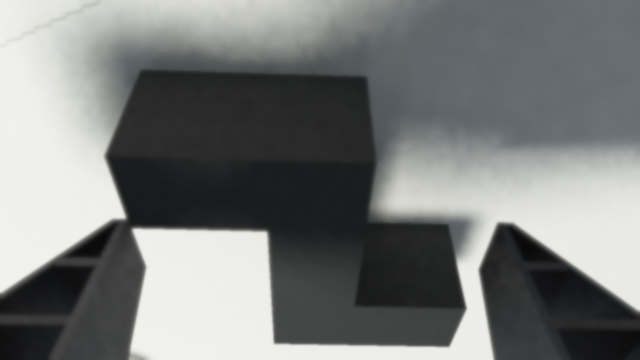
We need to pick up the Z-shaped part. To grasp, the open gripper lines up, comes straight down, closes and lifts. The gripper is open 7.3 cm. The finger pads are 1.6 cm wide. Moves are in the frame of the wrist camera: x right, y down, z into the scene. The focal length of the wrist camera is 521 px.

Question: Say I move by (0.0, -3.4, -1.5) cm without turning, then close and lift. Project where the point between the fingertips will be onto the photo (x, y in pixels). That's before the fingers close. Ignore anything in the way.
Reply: (314, 68)

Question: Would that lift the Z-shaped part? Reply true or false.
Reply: false
